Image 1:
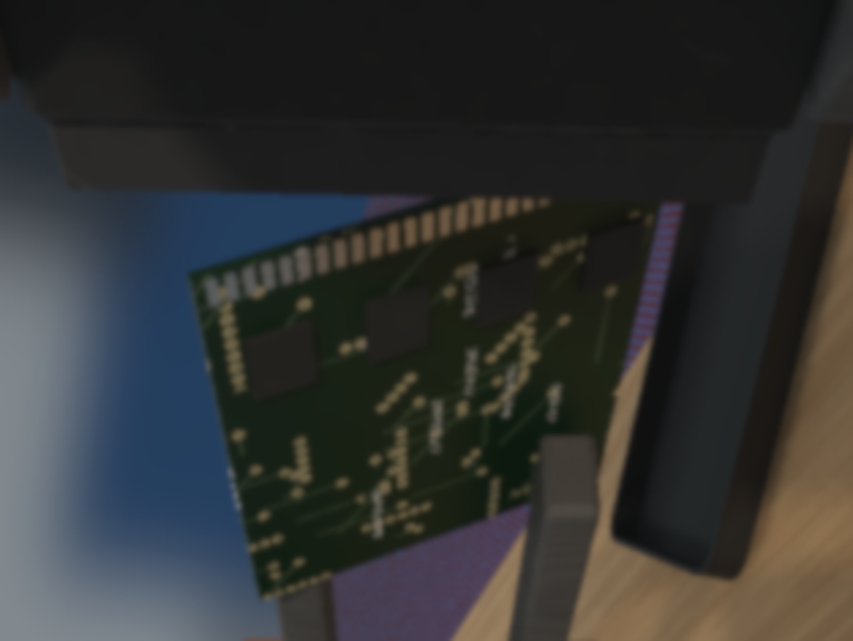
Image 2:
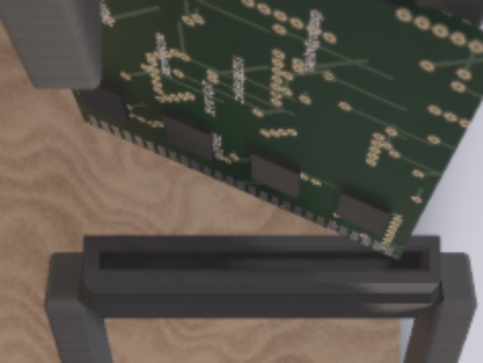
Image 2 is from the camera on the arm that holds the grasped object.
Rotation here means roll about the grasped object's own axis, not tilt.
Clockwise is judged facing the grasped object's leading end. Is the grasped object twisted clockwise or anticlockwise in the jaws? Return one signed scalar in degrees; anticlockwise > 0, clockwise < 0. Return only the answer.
24

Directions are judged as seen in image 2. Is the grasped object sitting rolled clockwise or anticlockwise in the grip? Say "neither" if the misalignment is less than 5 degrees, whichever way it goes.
clockwise

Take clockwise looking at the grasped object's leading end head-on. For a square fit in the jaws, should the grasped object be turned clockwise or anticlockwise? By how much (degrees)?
24 degrees clockwise

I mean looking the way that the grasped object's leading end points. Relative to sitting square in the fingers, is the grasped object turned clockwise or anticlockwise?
clockwise

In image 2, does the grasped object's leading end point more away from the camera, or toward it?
away
